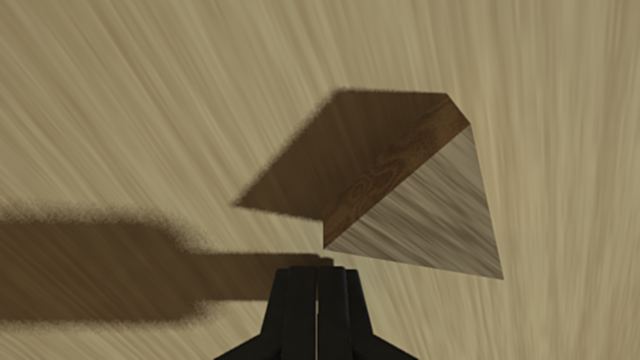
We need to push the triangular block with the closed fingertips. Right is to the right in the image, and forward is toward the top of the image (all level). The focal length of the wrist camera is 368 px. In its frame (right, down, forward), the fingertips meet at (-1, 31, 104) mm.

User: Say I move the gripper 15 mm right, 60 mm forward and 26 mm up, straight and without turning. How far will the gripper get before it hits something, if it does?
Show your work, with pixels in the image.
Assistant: Path of the gripper's tip: (317, 290) to (429, 151)
Height above the table: 4 mm to 31 mm
After 16 mm, a finger hits the triangular block at (373, 255).
Answer: About 16 mm
